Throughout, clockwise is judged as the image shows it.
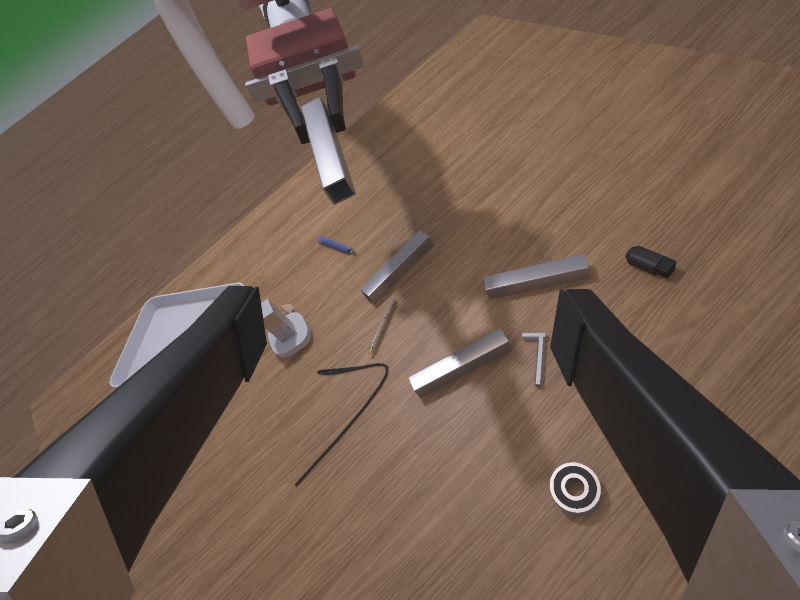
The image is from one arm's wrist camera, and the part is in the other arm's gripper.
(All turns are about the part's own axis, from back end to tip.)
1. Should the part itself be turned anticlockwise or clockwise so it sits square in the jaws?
clockwise
